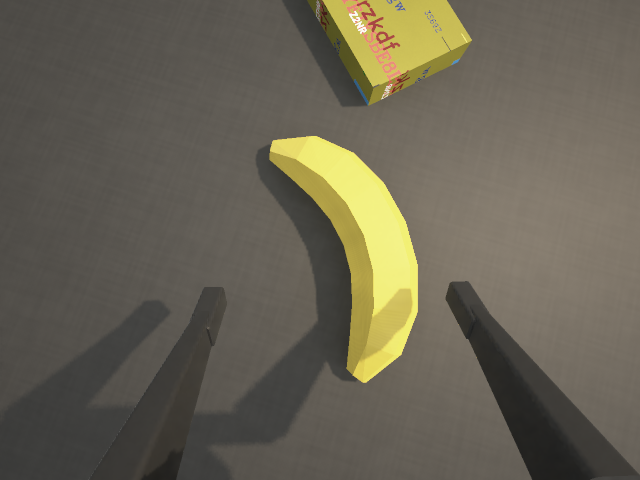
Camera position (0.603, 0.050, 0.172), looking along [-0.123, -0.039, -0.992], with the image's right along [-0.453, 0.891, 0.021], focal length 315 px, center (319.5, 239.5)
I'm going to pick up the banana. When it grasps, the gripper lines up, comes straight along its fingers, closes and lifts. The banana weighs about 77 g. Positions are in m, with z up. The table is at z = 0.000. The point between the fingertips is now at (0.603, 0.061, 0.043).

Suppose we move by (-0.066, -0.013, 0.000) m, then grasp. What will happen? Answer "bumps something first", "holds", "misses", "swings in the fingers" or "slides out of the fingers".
misses

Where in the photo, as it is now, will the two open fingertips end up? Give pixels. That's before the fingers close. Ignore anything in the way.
(274, 142) and (480, 139)

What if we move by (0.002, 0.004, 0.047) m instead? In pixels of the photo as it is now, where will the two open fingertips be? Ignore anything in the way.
(183, 320) and (532, 311)
